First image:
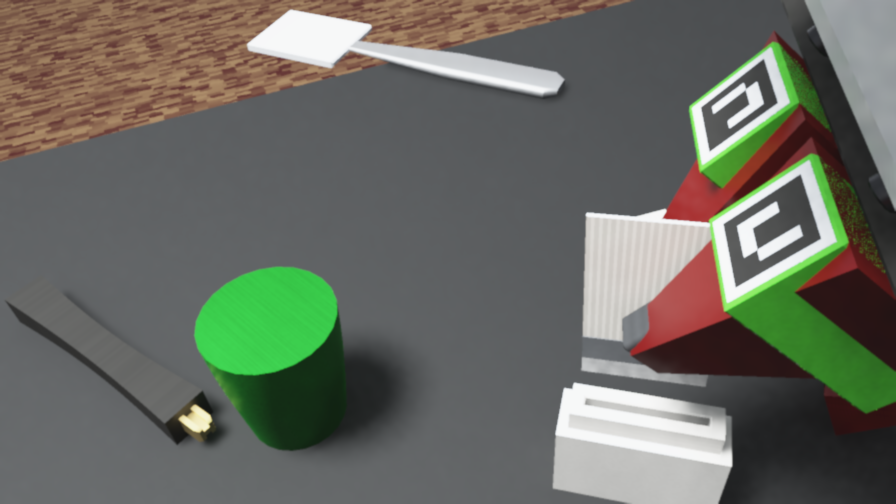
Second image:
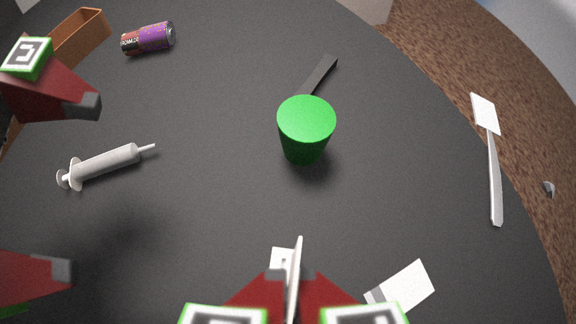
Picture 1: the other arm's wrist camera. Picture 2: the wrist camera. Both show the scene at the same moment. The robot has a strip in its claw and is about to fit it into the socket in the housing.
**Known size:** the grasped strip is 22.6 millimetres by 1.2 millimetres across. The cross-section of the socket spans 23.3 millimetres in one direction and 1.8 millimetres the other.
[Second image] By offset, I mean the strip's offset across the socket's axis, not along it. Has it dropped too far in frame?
No
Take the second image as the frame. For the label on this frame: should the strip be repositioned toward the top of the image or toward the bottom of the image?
Bottom
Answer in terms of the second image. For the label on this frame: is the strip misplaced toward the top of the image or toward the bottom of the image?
Top
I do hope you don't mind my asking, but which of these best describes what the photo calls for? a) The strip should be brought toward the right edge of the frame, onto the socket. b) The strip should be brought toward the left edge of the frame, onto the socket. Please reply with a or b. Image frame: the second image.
b
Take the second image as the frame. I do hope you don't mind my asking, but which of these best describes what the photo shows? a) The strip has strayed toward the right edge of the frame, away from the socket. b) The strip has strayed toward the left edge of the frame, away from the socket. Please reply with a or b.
a
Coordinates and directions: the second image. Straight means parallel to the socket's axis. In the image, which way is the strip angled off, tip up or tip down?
Tip down
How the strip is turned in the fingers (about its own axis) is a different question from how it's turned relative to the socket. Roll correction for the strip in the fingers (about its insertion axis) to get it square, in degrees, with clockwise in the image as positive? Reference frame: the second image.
-7°
